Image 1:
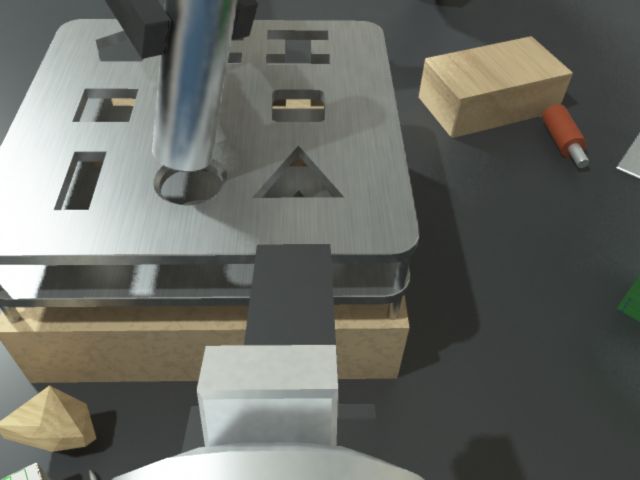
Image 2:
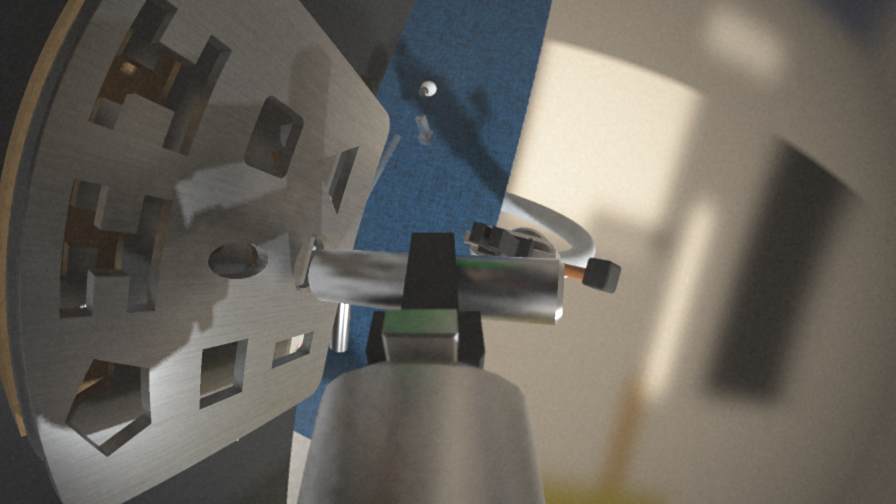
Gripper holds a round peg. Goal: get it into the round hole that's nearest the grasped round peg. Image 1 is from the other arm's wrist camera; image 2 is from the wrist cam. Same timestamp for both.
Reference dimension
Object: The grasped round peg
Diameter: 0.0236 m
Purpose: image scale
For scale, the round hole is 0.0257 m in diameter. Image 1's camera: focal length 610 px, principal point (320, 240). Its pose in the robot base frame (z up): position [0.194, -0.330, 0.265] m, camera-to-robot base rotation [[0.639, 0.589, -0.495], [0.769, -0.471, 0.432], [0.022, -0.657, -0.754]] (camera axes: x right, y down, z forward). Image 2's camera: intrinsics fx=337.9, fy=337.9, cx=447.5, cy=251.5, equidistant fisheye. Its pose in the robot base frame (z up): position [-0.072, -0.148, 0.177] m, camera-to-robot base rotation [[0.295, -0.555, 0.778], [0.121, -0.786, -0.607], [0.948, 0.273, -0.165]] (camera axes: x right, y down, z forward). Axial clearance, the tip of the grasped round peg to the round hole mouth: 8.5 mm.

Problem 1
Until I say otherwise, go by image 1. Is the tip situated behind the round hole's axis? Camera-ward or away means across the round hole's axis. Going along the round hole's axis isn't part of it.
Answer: Yes

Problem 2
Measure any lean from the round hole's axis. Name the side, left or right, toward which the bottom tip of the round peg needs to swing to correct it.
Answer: right

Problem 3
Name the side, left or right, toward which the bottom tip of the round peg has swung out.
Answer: left

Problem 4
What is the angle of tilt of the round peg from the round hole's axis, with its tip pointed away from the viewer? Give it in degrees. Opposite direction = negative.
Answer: -6

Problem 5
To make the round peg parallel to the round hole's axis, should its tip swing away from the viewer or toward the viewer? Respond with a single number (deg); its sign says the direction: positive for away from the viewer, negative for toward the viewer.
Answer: 6

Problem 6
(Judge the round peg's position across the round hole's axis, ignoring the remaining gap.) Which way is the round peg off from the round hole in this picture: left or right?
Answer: left

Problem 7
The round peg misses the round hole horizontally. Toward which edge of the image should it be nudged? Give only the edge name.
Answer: right
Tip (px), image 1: (182, 157)
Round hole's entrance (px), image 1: (190, 179)
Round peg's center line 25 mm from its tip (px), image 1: (188, 102)
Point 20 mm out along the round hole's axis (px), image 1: (183, 141)
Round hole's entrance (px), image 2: (312, 263)
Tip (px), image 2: (322, 274)
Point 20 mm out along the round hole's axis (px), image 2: (348, 276)
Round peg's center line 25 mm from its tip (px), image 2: (368, 278)
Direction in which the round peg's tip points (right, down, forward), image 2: [-0.95, -0.04, 0.31]
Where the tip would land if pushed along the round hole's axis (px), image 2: (307, 268)
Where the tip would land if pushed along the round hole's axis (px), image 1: (185, 173)

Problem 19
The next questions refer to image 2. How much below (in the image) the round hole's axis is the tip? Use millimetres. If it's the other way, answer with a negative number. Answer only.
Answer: 3.1

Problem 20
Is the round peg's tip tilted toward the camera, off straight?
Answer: No.

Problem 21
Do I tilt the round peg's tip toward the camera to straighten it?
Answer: Yes.

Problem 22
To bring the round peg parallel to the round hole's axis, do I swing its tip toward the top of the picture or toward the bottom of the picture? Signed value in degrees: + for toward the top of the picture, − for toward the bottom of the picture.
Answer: 11
